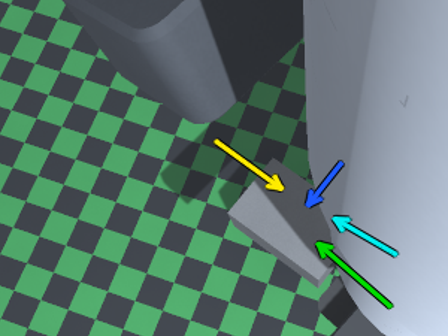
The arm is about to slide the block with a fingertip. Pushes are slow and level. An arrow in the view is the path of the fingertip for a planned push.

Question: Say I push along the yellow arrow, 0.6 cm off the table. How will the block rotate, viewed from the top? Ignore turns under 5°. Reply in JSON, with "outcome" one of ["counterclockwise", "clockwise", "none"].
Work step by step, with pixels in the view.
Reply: The push goes from (216, 141) to (280, 188).
In the view, it goes mostly right.
The center of mass is at (296, 224).
The push's line passes above the center of mass.
Pushing right, above the center of mass, turns it clockwise.
Answer: {"outcome": "clockwise"}
